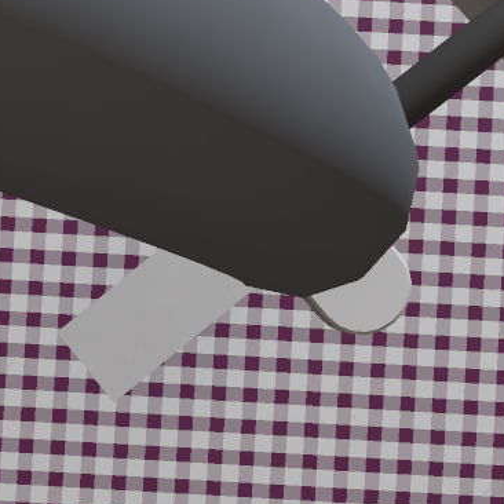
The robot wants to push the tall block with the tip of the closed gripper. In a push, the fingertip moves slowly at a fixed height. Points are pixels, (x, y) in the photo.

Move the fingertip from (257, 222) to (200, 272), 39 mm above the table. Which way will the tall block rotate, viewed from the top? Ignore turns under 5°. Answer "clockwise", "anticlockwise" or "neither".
neither
